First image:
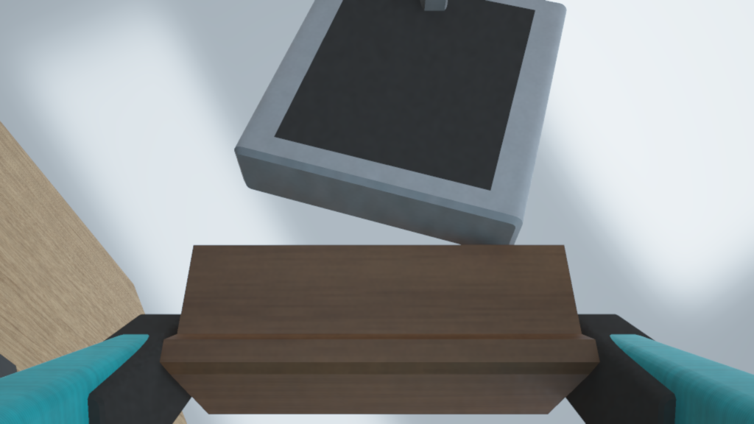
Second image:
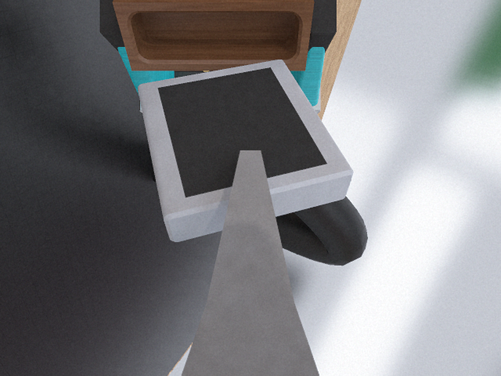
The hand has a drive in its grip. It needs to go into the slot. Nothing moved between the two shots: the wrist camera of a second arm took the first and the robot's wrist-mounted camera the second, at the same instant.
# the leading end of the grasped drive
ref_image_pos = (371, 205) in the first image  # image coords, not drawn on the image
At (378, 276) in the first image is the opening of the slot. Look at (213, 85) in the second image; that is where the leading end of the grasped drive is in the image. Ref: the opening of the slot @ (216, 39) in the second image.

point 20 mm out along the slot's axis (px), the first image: (377, 194)
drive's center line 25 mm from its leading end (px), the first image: (406, 109)
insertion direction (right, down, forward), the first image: [0.00, 0.85, -0.53]
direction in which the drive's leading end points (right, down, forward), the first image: [-0.30, 0.82, -0.50]
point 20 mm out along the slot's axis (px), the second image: (212, 71)
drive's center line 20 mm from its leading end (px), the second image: (227, 118)
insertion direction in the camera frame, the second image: [0.00, -0.78, 0.63]
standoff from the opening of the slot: 8.0 mm
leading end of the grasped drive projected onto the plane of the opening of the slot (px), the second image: (215, 72)
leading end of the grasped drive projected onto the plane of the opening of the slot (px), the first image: (371, 242)

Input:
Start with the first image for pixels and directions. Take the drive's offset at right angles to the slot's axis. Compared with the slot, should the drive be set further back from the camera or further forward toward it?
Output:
Further back

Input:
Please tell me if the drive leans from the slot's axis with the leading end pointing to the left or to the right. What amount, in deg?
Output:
17° left

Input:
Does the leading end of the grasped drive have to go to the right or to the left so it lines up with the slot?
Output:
right

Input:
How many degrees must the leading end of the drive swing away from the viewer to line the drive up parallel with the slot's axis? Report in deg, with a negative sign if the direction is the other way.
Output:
0
